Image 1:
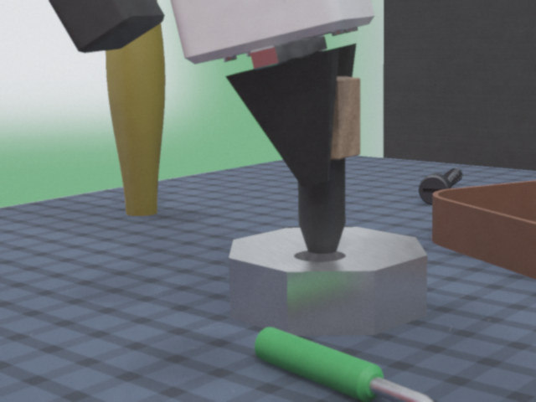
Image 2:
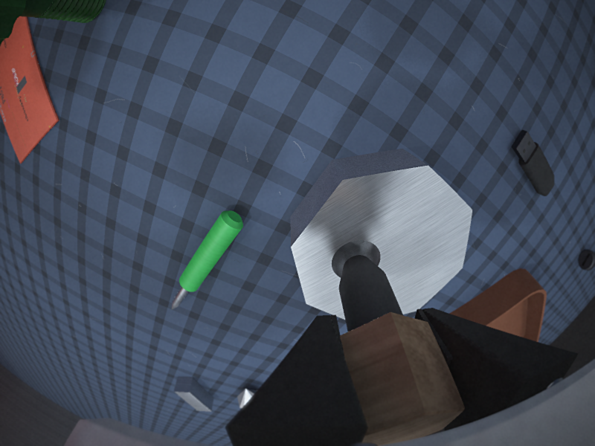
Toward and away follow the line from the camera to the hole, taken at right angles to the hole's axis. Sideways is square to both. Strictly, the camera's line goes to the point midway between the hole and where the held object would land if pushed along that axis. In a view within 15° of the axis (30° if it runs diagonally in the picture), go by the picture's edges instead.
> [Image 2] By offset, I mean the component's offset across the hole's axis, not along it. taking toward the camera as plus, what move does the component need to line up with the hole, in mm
+0.9 mm

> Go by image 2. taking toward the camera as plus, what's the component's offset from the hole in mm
-0.9 mm

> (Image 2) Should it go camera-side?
Yes.
